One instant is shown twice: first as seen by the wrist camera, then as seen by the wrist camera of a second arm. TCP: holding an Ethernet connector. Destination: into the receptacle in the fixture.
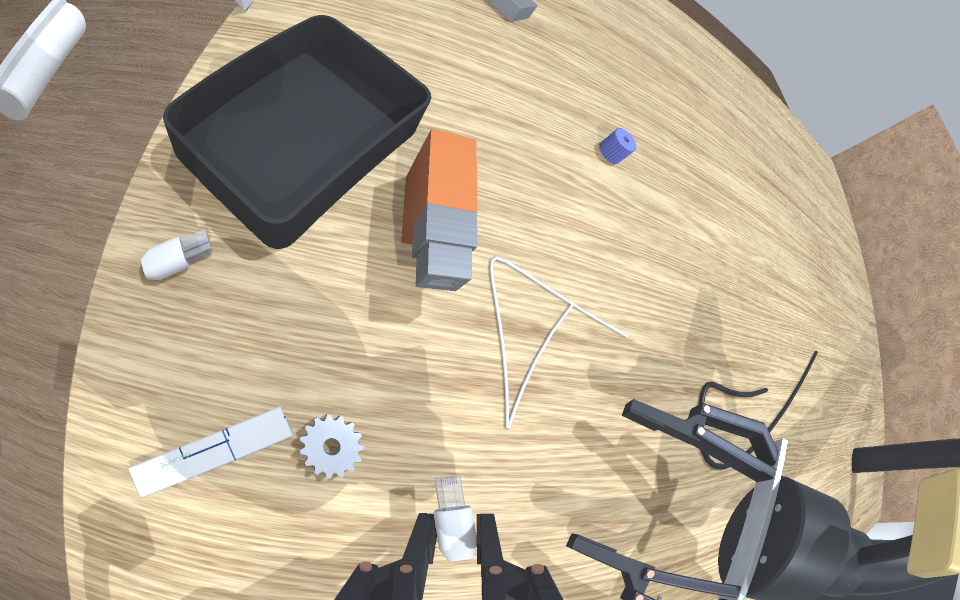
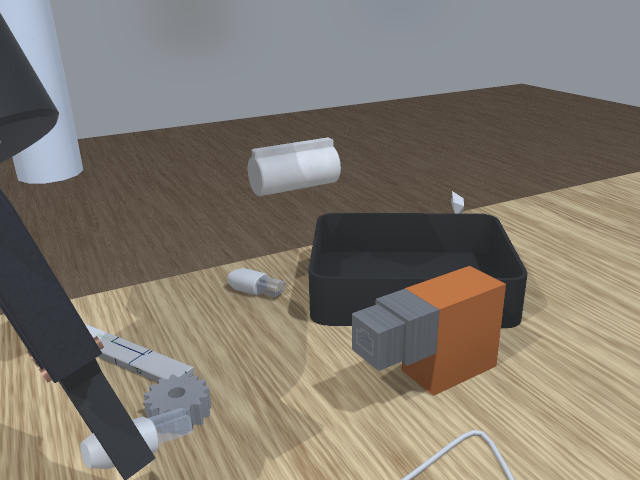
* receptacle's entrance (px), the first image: [442, 283]
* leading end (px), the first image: [447, 477]
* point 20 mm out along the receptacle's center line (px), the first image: [442, 324]
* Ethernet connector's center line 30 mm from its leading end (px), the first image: [457, 539]
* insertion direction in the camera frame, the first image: [-0.01, -0.96, 0.27]
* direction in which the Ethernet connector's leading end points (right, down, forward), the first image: [-0.15, -0.92, 0.36]
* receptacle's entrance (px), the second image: [364, 342]
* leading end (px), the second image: [185, 421]
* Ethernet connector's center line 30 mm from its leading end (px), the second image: [111, 446]
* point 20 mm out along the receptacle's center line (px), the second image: [329, 355]
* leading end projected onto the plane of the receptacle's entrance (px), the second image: [368, 349]
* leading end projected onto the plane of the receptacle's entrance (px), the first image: [447, 285]
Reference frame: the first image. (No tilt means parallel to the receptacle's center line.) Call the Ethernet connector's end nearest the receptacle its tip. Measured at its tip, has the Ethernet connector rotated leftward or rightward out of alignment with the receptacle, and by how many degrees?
Leftward, 7°
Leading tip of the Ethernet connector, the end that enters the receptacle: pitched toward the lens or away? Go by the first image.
Away
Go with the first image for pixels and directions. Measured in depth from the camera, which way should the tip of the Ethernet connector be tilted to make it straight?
Toward the camera
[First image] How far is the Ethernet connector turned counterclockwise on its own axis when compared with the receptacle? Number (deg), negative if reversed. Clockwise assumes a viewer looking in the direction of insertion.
24
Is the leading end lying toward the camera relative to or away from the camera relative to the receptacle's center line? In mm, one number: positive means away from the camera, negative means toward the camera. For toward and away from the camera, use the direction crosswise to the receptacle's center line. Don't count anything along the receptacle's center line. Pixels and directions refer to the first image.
3.5
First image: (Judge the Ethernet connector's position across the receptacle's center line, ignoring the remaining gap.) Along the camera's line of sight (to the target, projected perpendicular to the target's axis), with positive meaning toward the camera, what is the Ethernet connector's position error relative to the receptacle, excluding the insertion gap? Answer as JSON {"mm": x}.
{"mm": -3.5}
